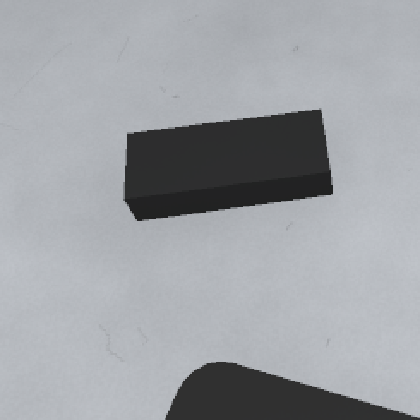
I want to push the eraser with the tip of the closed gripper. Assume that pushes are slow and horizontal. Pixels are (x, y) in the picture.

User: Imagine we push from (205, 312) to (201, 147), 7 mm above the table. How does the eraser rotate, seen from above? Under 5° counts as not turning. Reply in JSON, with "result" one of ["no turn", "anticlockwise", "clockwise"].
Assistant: {"result": "clockwise"}
